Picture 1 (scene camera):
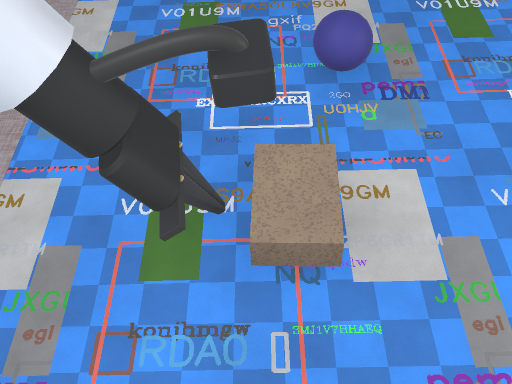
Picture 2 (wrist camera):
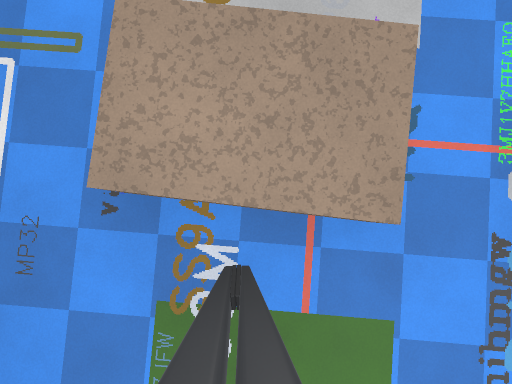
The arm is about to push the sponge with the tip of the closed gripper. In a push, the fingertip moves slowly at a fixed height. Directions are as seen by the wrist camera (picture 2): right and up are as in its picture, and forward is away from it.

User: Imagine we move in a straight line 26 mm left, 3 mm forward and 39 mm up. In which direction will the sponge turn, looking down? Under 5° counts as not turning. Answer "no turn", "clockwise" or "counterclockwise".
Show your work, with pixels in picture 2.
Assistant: The push goes from (237, 271) to (170, 167).
In picture 2, it goes mostly up.
The center of mass is at (254, 118). Projected to the push's height, it's at (255, 124).
The push's line passes left of the center of mass.
Pushing up, left of the center of mass, turns it clockwise.
Answer: clockwise
